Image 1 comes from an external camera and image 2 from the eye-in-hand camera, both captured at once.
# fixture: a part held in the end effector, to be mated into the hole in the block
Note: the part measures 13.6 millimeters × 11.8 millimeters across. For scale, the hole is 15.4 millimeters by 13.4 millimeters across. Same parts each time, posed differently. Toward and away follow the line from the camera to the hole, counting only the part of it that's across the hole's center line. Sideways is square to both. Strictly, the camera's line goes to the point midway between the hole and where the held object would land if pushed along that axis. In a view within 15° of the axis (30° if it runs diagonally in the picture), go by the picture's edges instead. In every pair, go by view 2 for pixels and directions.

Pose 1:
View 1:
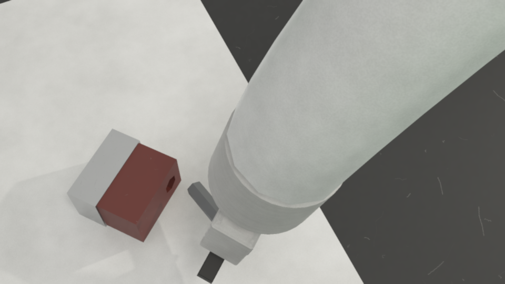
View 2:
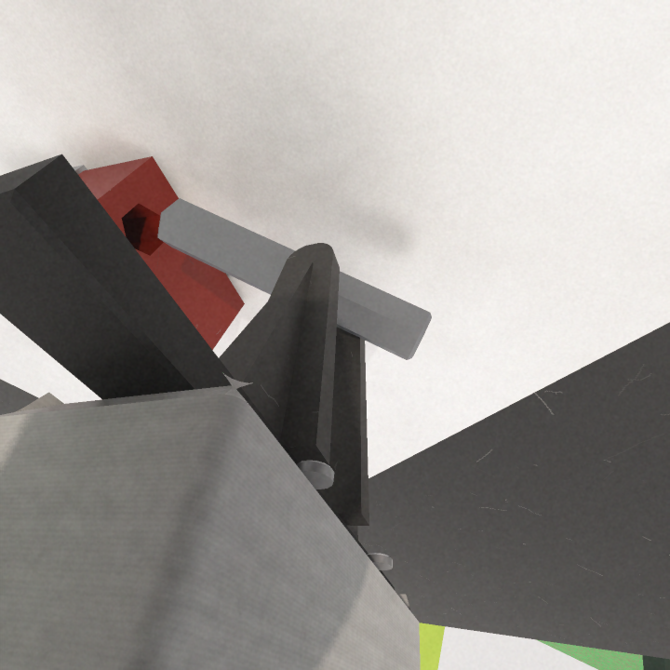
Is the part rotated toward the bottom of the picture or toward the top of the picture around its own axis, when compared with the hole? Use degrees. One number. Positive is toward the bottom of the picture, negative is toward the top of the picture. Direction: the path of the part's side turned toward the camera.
-1
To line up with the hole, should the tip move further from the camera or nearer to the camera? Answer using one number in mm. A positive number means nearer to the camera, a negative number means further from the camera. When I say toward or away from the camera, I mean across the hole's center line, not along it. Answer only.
-5.9
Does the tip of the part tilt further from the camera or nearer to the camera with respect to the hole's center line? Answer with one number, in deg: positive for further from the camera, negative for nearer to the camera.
-9
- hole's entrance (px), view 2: (144, 229)
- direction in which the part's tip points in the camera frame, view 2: [-0.89, -0.43, 0.17]
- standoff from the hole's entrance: 19.1 mm

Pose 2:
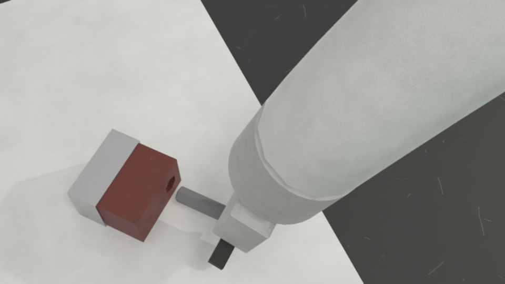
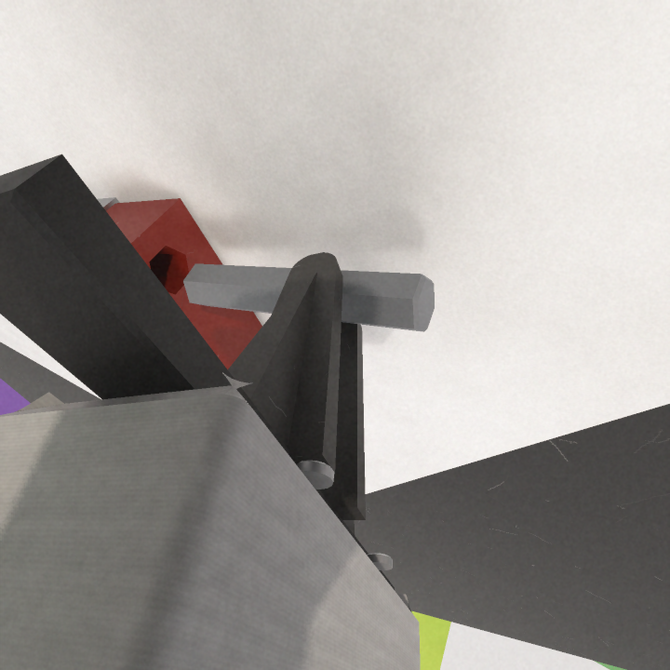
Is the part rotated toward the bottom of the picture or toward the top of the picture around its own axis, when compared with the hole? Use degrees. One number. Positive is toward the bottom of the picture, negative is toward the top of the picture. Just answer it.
7
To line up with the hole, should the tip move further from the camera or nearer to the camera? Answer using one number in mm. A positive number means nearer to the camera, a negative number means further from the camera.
2.7
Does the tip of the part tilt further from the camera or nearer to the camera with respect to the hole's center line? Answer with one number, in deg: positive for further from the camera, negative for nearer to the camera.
0
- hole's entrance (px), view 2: (170, 270)
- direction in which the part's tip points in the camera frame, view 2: [-0.85, -0.12, 0.51]
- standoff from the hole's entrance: 10.2 mm

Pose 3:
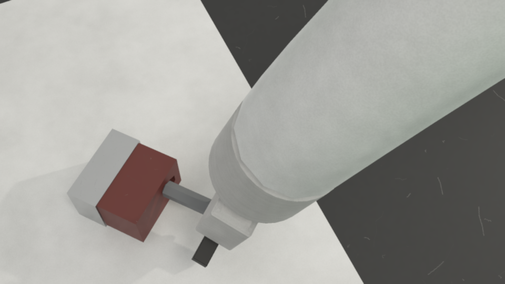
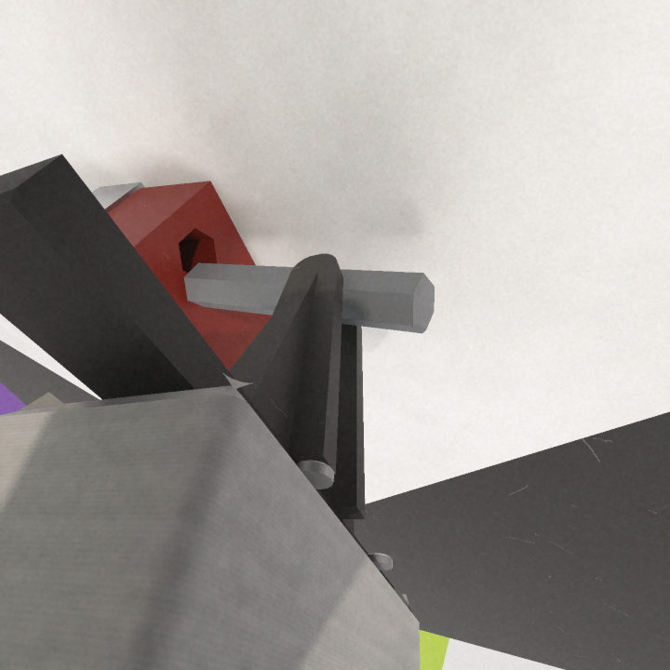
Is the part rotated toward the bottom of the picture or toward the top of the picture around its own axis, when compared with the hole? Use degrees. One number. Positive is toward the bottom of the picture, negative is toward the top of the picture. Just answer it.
0
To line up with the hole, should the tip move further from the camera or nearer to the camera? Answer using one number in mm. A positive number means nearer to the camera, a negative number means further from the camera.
0.1
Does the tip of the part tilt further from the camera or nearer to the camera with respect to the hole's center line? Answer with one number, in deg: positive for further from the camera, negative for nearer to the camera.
0
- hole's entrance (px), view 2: (198, 254)
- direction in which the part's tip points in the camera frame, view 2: [-0.85, -0.12, 0.51]
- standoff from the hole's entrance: 0.4 mm

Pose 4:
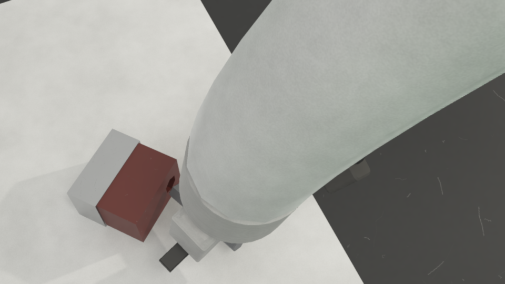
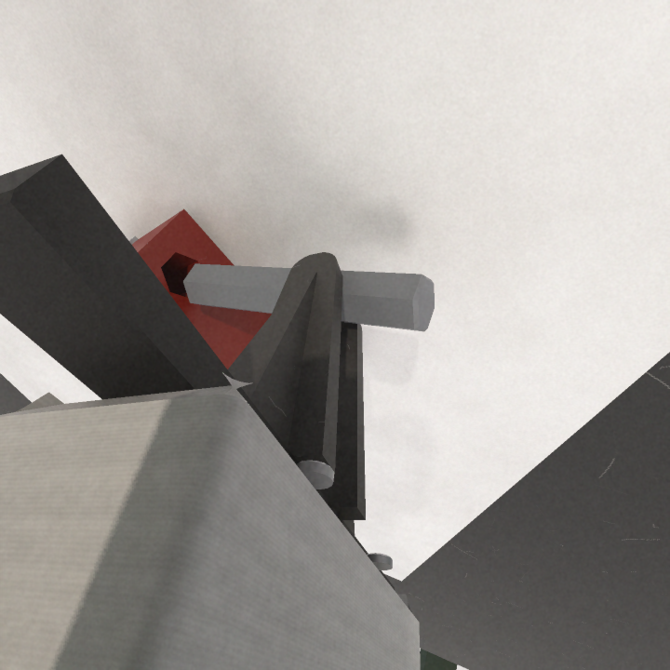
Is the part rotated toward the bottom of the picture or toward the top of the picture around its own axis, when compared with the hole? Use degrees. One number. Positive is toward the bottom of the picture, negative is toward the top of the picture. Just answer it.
10
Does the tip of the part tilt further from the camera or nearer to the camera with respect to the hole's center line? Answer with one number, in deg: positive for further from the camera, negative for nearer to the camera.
-1
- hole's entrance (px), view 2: (184, 275)
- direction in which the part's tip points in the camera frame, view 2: [-0.85, -0.12, 0.51]
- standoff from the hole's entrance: 6.3 mm
